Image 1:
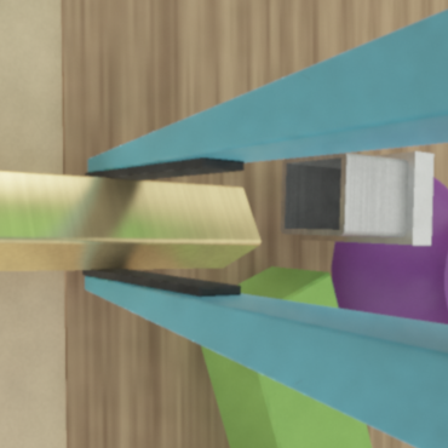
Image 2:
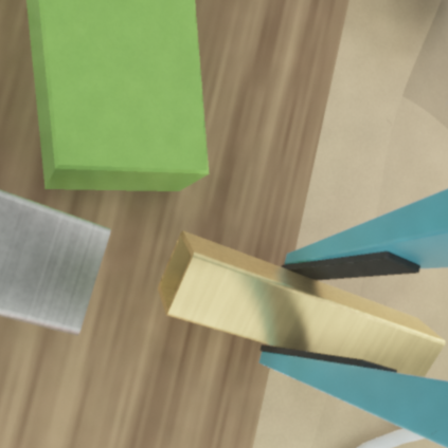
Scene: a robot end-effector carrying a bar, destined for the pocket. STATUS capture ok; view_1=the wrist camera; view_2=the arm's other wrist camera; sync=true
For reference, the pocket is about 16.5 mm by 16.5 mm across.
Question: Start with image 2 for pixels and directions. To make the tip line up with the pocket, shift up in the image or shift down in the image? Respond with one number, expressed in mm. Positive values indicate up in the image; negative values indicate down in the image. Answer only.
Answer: -7.6
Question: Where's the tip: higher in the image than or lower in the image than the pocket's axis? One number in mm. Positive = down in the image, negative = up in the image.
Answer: -7.6
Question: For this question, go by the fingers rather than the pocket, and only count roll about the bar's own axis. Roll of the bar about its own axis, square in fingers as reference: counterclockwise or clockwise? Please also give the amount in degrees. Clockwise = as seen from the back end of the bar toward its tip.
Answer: 27° counterclockwise
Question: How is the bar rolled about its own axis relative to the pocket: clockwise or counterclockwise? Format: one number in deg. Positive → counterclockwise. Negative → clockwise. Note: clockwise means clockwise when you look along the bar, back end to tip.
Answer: 27
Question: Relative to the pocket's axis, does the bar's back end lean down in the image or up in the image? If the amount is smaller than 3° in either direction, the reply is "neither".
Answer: neither
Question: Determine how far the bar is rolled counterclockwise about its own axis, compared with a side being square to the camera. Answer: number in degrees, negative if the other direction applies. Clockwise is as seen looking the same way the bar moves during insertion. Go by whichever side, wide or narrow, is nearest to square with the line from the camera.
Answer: 18
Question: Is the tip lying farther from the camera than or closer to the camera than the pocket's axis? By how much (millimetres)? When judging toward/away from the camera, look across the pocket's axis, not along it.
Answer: 8.9 mm farther
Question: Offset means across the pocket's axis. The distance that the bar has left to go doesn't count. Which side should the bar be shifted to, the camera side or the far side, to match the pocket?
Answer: The camera side, 8.9 mm.
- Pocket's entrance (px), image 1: (311, 194)
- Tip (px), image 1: (231, 228)
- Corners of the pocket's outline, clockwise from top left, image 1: (286, 163), (341, 157), (339, 229), (284, 228)
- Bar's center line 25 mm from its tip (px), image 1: (143, 225)
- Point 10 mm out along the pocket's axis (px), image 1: (281, 192)
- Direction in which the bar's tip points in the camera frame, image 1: [0.88, 0.02, 0.47]
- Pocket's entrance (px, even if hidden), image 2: (86, 283)
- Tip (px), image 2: (174, 271)
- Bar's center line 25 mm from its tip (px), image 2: (273, 304)
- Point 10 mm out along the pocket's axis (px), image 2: (138, 299)
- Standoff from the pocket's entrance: 17.7 mm
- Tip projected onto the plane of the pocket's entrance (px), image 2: (92, 243)
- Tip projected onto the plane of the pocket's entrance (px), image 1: (285, 229)
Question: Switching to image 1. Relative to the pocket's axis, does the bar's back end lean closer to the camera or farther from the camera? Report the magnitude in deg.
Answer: 0°
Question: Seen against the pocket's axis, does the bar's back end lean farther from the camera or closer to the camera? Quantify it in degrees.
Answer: 0°
